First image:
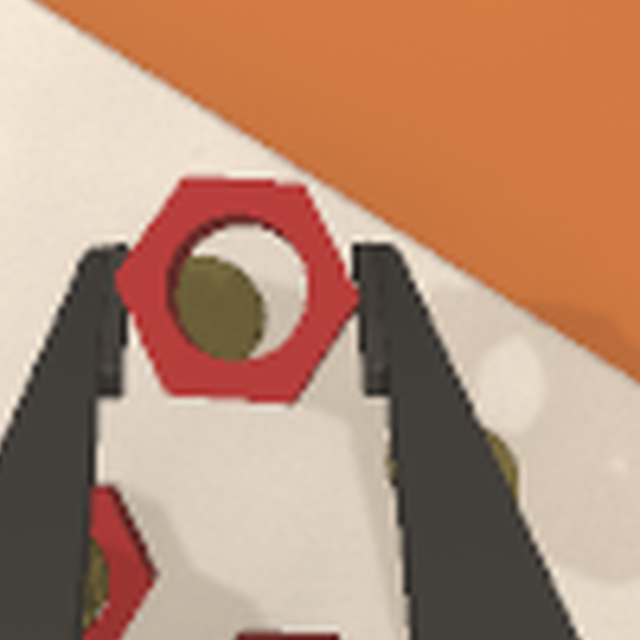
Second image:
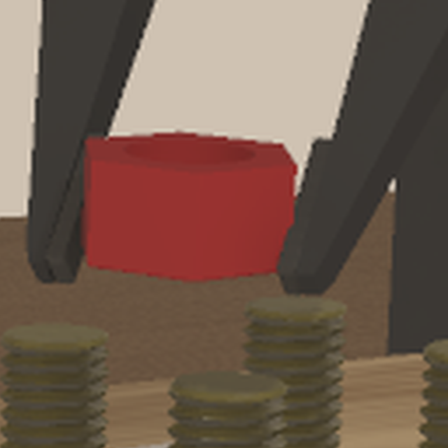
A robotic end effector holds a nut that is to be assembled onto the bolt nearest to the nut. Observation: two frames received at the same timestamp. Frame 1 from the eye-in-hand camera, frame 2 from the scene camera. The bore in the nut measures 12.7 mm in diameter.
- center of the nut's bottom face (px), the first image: [243, 294]
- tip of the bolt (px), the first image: [203, 314]
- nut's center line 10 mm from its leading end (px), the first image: [235, 287]
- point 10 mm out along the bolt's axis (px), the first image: [198, 313]
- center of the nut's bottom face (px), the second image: [183, 257]
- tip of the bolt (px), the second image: [228, 382]
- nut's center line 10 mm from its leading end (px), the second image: [189, 153]
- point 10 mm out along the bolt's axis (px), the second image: [232, 280]
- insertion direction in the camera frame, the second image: [0.00, 0.96, 0.29]
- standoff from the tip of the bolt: 12.2 mm
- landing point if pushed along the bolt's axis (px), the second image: [180, 381]
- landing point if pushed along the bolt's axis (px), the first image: [247, 297]
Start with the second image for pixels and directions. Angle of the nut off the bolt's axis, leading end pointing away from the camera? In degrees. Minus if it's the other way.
3
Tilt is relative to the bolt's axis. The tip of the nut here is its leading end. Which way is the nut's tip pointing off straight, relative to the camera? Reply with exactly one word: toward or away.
away
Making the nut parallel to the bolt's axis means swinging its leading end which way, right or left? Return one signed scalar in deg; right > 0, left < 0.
2
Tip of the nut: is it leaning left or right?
Left.
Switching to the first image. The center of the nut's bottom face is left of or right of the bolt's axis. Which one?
right
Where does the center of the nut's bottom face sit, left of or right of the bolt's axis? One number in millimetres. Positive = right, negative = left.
4.4
